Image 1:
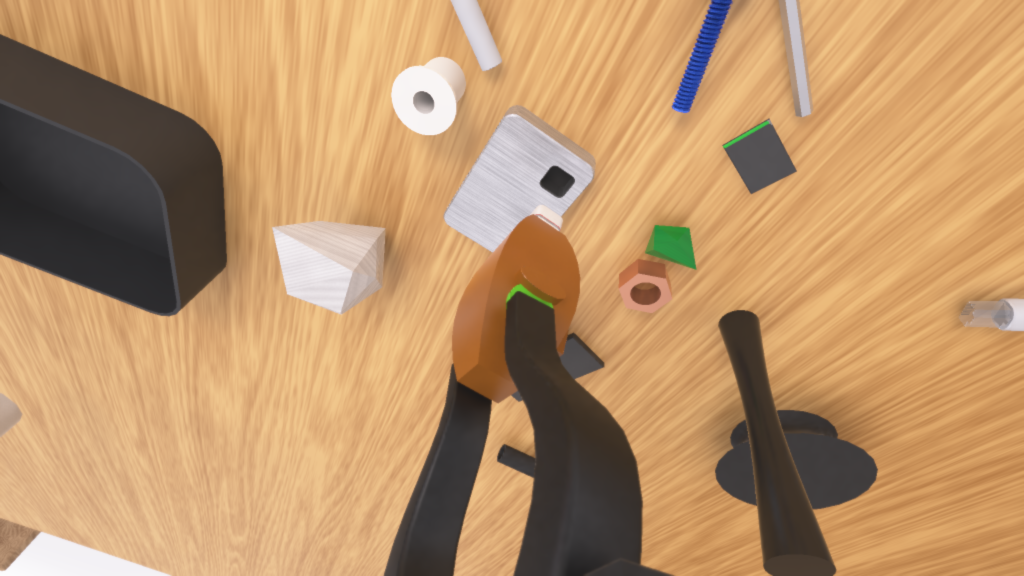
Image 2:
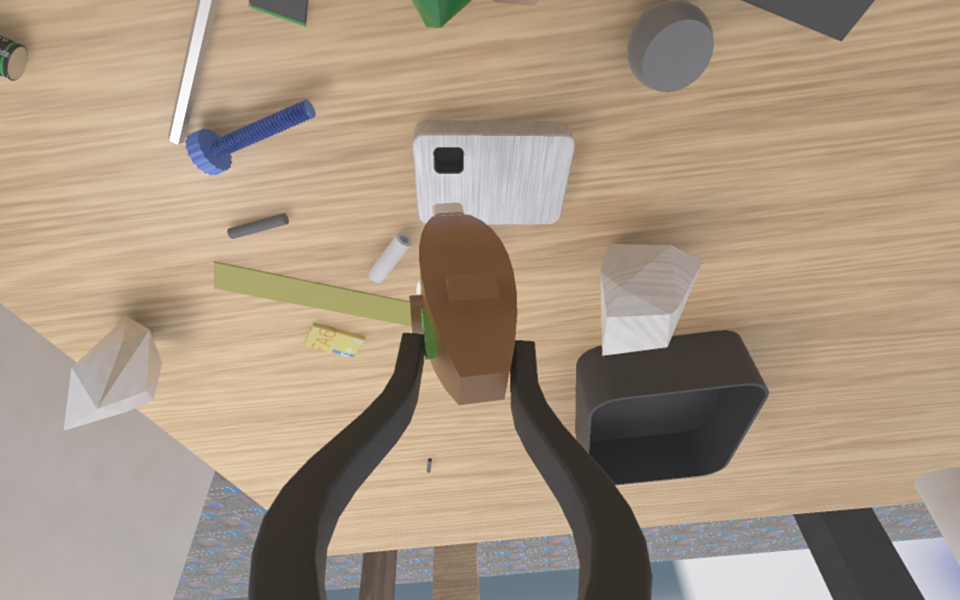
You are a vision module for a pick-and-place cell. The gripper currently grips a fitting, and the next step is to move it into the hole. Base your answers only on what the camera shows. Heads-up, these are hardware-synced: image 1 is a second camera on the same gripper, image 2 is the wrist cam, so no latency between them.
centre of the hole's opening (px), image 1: (557, 182)
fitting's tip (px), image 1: (544, 219)
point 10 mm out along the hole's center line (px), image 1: (554, 192)
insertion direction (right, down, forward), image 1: [0.19, -0.63, 0.75]
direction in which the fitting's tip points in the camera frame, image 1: [0.25, -0.70, 0.67]
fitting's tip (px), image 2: (446, 215)
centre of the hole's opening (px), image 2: (448, 160)
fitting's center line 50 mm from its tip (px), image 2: (466, 305)
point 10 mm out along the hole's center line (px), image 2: (449, 172)
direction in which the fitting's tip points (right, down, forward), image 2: [-0.17, -0.74, 0.66]
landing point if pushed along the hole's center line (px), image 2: (446, 164)
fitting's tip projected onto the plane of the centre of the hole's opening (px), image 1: (555, 178)
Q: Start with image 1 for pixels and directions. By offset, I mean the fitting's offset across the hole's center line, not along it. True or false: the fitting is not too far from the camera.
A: True
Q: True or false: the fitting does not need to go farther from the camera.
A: False
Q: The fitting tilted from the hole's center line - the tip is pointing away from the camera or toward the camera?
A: toward
